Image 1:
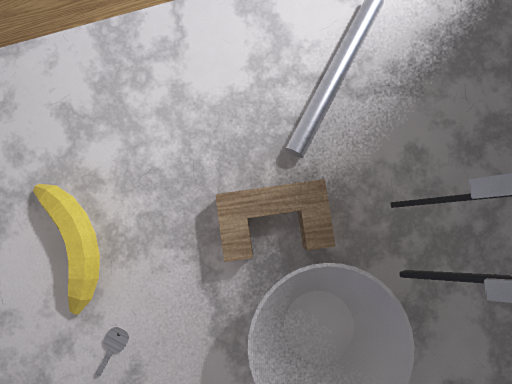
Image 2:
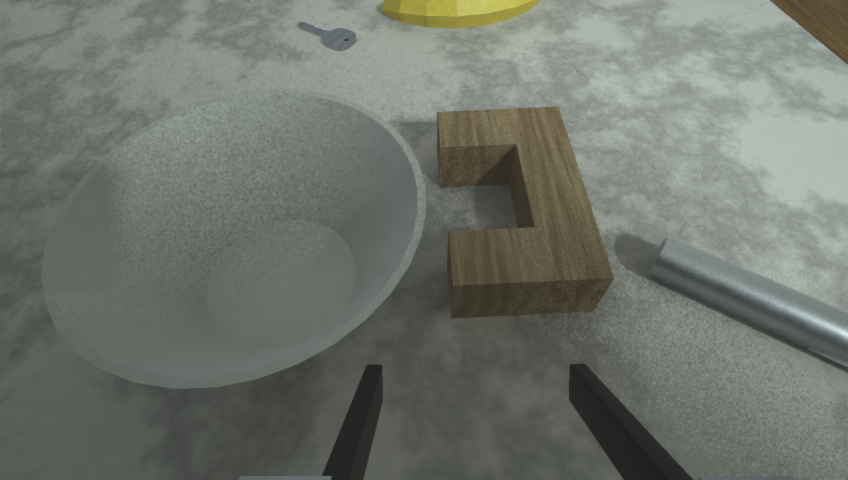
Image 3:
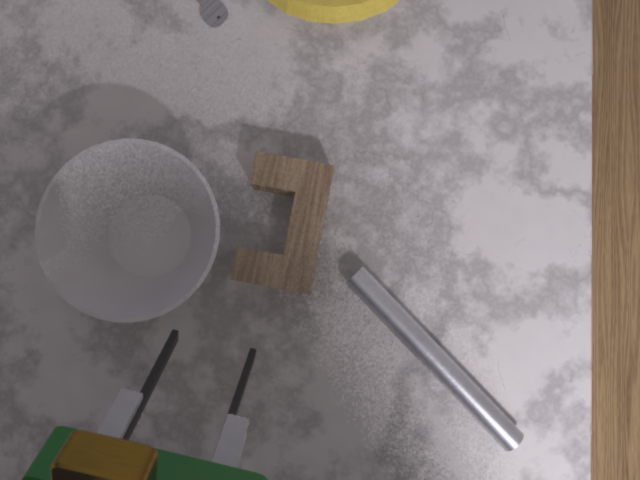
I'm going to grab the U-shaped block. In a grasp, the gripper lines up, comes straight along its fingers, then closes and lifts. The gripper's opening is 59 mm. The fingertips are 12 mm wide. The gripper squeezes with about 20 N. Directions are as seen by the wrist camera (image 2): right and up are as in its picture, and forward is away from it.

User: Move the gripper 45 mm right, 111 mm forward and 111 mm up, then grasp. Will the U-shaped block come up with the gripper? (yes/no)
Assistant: no

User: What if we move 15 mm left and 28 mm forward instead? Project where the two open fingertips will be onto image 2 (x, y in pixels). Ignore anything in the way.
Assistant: (351, 359) and (506, 358)

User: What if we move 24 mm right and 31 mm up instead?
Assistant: (457, 286) and (643, 285)

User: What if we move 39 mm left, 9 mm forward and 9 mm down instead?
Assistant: (271, 400) and (445, 400)

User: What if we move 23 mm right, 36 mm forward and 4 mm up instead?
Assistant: (449, 343) and (598, 342)
